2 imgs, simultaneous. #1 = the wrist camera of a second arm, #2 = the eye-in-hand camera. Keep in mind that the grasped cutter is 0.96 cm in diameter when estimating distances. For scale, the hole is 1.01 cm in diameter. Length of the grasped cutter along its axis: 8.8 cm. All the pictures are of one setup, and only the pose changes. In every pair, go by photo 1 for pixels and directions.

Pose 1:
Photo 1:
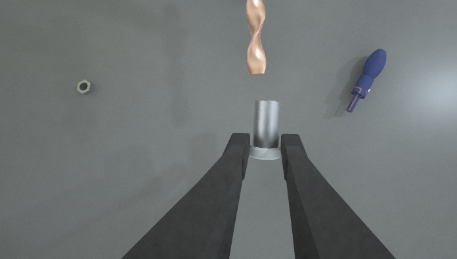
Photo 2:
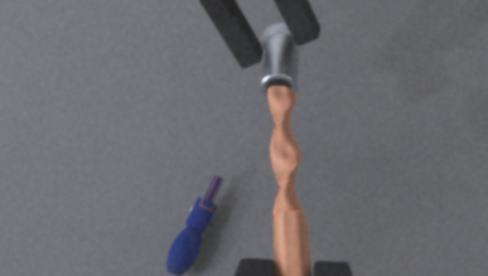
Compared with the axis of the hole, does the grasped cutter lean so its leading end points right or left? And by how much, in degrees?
3.9 deg right
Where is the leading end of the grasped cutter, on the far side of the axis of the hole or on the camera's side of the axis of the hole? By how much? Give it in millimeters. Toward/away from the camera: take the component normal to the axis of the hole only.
8.1 mm to the camera's side

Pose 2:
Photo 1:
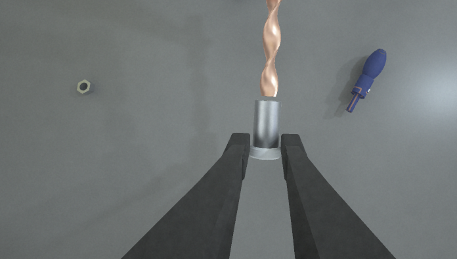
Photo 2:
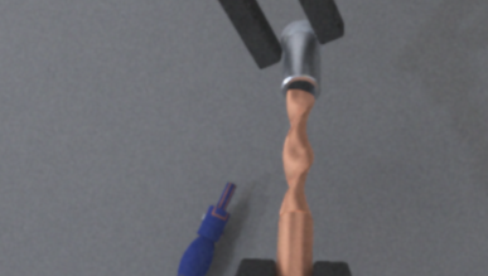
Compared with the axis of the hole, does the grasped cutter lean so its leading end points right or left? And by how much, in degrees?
0.0 deg
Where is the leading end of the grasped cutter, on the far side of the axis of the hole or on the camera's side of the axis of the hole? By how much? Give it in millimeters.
0.0 mm

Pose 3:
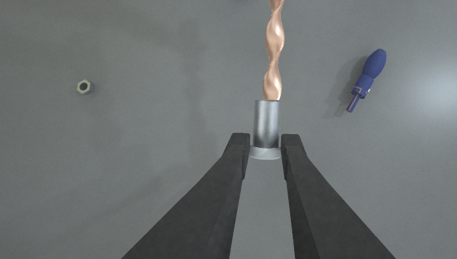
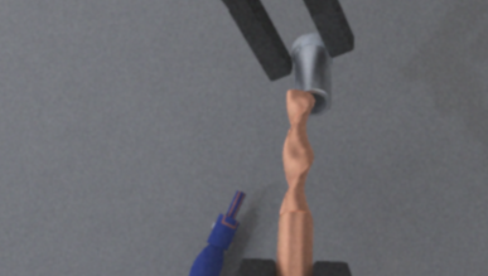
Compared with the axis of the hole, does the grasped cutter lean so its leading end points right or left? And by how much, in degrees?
0.0 deg
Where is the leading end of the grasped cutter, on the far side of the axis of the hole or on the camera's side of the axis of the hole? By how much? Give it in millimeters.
5.7 mm to the camera's side

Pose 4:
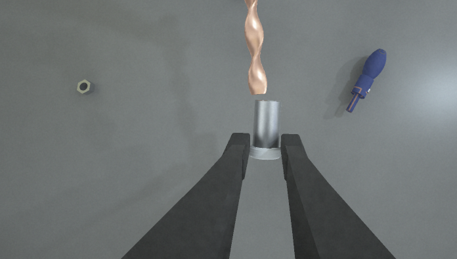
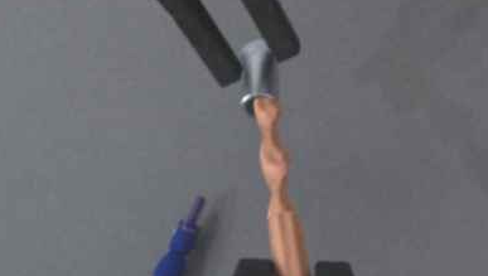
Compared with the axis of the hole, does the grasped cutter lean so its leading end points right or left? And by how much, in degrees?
7.2 deg right
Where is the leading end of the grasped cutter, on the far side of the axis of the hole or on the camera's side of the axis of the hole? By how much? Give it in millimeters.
3.1 mm to the camera's side

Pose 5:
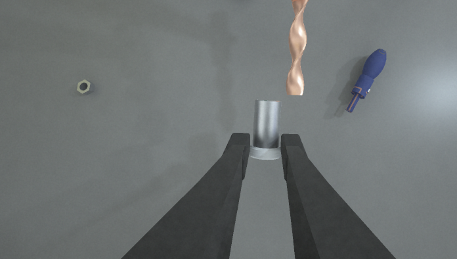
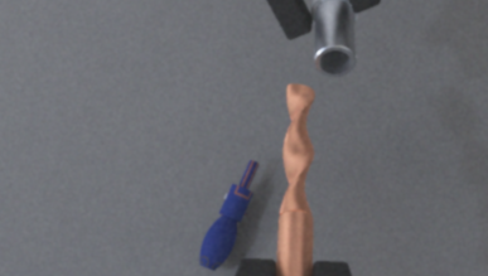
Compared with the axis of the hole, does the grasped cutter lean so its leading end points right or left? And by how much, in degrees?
0.0 deg
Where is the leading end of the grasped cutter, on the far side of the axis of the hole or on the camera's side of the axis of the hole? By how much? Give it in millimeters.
3.8 mm to the far side

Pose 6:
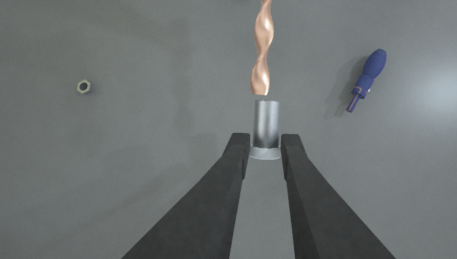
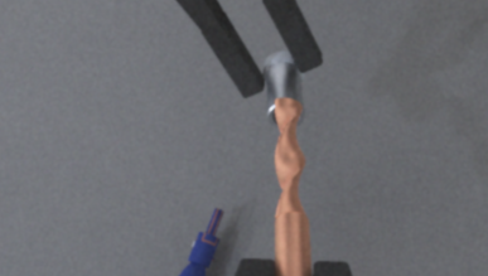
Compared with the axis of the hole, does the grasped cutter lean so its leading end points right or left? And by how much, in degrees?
1.3 deg left
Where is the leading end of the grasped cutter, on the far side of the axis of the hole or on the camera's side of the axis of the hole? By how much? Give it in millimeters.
7.4 mm to the camera's side
